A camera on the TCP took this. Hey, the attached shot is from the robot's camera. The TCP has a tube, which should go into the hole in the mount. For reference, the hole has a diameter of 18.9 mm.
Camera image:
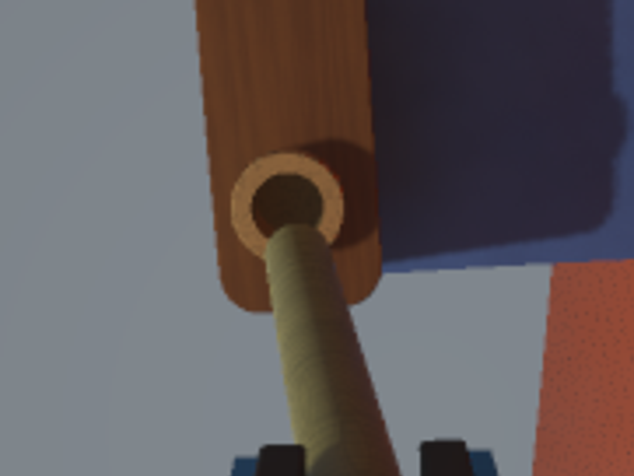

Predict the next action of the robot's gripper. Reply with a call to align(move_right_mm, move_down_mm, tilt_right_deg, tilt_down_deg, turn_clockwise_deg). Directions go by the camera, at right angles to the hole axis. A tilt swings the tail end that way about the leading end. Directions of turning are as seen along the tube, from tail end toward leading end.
align(-4.1, -4.1, -7, -7, 0)
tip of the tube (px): (297, 254)
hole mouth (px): (287, 208)
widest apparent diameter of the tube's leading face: 66 px
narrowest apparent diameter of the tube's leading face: 62 px
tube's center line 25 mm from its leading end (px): (306, 293)
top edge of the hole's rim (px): (286, 172)
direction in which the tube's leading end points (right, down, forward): [-0.16, -0.46, 0.87]
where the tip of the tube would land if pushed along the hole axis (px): (303, 224)
